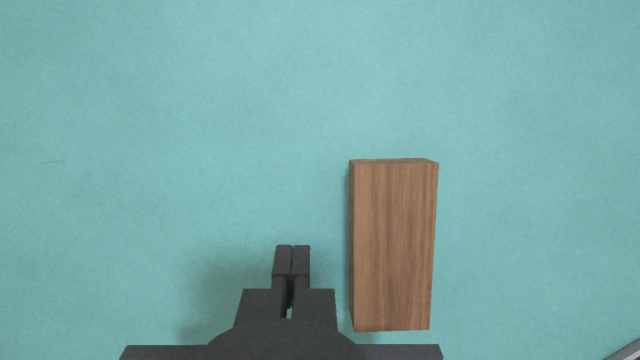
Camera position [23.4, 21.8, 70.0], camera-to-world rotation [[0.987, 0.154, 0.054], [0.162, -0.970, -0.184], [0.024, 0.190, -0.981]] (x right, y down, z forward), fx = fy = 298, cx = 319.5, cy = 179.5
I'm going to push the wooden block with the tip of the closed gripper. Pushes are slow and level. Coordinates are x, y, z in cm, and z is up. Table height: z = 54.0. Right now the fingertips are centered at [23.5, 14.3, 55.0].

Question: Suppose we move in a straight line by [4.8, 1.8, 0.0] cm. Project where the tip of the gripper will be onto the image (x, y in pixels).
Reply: [386, 244]

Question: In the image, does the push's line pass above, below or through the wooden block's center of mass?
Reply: Through it

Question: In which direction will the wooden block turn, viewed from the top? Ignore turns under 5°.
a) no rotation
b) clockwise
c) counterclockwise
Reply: a

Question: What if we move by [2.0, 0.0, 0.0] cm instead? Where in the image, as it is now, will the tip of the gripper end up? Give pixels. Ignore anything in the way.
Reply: [330, 266]

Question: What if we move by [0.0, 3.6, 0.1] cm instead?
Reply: [303, 199]
